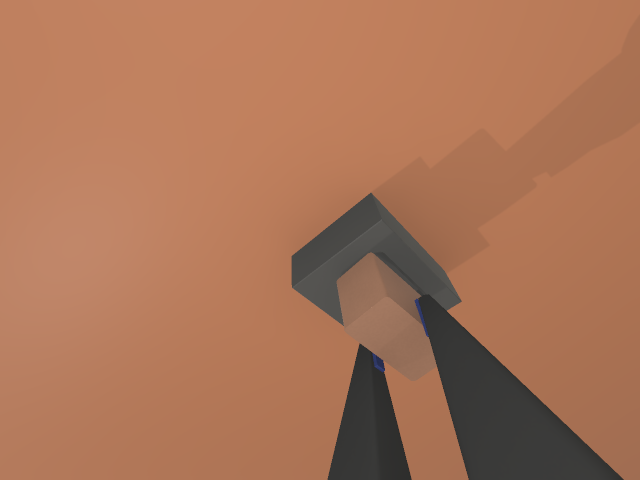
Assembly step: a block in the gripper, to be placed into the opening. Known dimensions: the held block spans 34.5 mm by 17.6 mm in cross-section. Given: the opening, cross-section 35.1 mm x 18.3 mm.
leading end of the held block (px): [383, 293]
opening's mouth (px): [387, 292]
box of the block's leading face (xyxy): [334, 251, 430, 330]
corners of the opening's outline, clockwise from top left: [339, 281], [378, 252], [431, 302], [394, 326]
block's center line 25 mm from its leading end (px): [400, 341]
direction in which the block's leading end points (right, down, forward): [-0.06, -0.47, 0.88]
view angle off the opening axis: 45 degrees
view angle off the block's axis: 39 degrees
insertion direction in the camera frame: [-0.07, -0.56, 0.82]
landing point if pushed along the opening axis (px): [381, 287]
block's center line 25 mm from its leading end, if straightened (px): [401, 347]

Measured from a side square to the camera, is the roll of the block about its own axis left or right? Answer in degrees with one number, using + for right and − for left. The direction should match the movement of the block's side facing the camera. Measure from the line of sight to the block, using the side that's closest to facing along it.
-25

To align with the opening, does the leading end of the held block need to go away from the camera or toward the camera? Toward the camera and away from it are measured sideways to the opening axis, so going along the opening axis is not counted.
away

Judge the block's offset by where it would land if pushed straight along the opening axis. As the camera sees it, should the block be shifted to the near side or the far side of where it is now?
the far side

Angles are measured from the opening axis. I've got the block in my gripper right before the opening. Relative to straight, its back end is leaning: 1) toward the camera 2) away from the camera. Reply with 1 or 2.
1

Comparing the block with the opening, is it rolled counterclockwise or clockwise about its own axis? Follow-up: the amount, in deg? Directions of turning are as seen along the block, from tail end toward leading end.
counterclockwise, 3 degrees

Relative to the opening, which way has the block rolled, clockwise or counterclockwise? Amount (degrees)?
counterclockwise, 3 degrees

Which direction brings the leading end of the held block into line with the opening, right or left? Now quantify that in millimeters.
right, 1.3 mm
